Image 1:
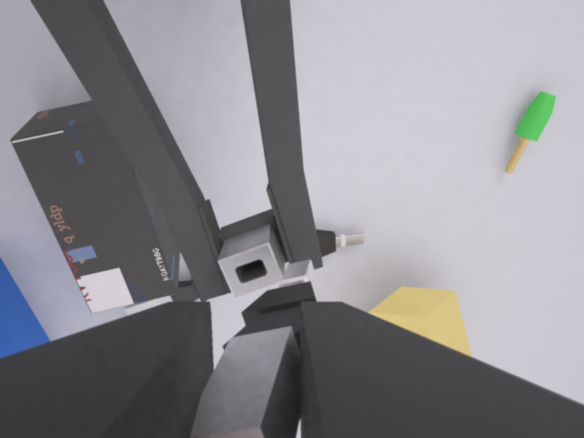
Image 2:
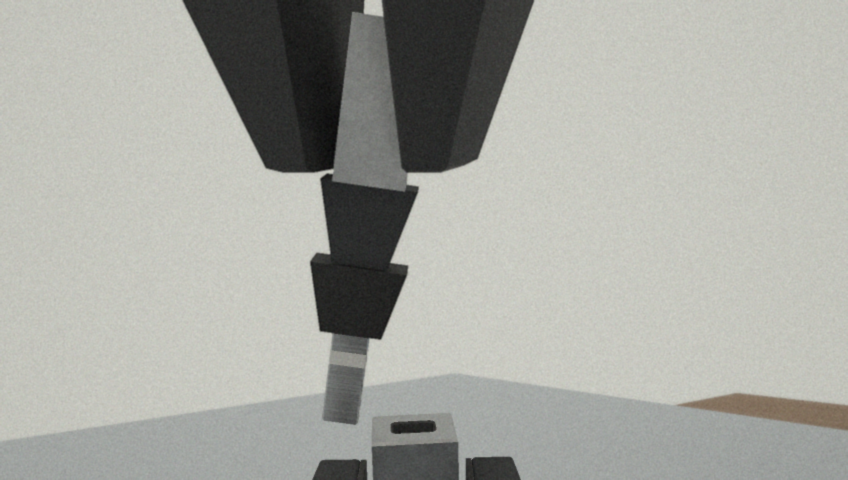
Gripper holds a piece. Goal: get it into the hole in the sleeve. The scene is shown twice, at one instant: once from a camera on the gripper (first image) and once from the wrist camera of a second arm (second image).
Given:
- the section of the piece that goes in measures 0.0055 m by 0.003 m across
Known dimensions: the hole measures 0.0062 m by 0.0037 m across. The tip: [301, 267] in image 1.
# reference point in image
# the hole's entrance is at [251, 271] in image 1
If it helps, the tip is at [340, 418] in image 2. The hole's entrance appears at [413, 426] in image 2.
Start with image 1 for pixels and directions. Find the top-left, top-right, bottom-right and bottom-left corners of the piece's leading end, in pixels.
[287, 264], [311, 258], [314, 270], [291, 275]

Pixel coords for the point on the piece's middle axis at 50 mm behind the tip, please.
[249, 414]

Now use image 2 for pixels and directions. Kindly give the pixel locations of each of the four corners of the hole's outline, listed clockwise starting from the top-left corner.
[392, 422], [433, 420], [435, 431], [392, 433]

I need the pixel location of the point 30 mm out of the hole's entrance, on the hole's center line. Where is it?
[407, 228]

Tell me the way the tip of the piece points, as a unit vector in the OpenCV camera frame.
[-0.14, 0.97, 0.19]

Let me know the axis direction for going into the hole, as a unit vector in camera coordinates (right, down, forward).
[0.03, 0.98, 0.17]

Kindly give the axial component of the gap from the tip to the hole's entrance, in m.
0.0006 m

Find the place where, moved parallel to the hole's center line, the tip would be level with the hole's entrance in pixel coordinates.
[340, 422]

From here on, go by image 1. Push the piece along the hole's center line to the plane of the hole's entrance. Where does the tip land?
[301, 266]

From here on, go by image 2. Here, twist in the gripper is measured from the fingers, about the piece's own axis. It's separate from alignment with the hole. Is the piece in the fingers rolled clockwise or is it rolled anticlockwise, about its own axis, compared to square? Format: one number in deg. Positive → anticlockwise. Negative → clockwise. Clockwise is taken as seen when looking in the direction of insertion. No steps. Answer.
17

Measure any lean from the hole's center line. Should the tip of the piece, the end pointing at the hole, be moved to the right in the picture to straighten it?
Yes

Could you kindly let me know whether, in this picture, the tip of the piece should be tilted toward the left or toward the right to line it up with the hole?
The tip should be tilted toward the right.

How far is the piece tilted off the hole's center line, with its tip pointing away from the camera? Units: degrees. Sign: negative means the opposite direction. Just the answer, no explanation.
2

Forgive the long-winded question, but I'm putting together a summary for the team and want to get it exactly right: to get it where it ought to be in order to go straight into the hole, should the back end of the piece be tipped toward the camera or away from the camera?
Away

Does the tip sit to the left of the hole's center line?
yes

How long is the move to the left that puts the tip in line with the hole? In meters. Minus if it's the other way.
-0.0109

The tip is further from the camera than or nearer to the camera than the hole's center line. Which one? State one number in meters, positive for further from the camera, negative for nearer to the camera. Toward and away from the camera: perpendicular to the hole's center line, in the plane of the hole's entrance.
0.0031

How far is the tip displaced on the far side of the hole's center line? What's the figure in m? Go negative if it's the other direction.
0.0031

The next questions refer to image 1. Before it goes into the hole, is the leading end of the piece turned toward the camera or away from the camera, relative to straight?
toward

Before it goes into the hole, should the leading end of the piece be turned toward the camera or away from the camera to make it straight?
away
